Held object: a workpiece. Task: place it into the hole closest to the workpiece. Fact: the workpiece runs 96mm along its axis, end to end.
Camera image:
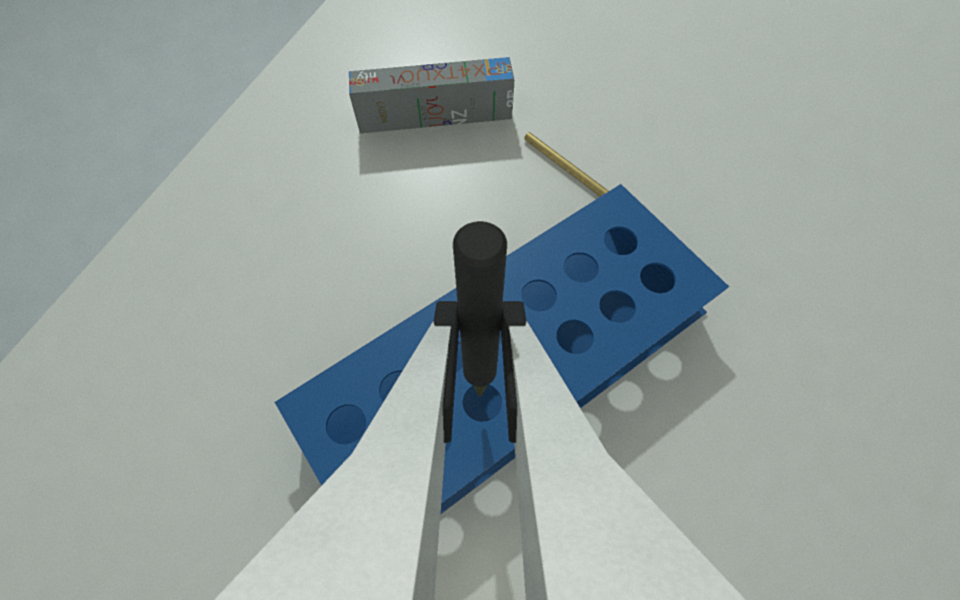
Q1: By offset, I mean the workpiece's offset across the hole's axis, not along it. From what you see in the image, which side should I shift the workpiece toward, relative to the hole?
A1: The right
